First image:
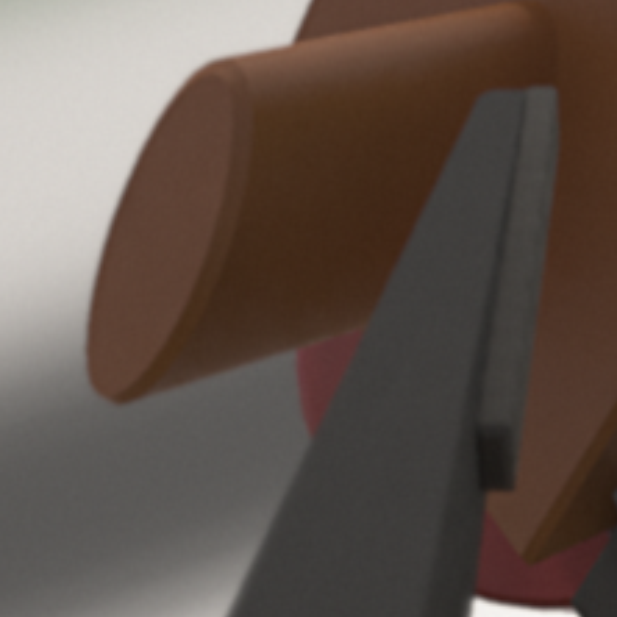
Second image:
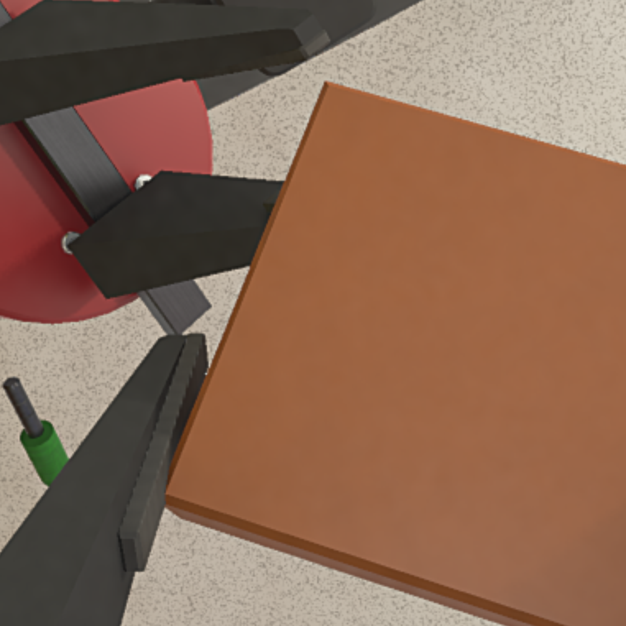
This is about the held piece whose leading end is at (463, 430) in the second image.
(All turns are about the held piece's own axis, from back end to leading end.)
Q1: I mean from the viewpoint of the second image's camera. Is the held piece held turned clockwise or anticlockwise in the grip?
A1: clockwise
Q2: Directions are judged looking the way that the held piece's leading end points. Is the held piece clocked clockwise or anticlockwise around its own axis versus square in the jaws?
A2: clockwise
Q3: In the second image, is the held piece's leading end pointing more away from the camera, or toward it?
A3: away
